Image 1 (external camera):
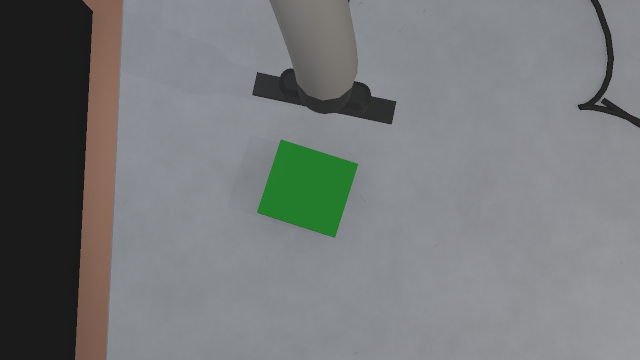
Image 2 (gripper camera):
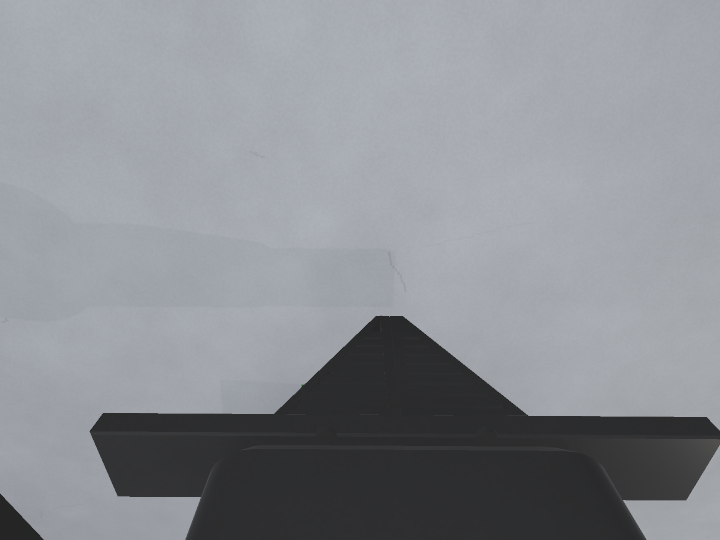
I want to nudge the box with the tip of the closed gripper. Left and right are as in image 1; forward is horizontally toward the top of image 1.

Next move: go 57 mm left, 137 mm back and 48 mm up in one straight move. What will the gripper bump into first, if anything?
The box
